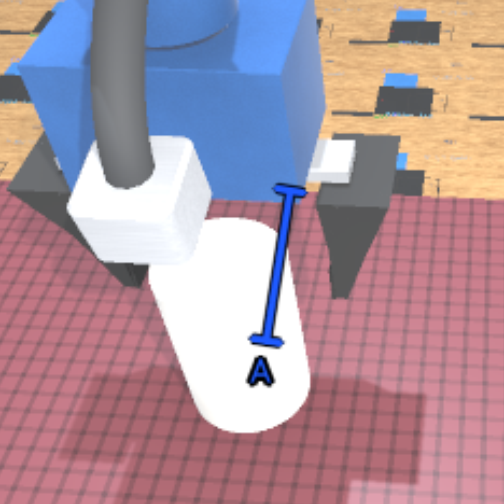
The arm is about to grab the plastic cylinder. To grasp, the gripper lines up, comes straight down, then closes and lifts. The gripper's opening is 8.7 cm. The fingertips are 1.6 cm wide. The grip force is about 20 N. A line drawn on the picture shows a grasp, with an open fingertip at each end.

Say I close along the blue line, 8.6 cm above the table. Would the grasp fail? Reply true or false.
true
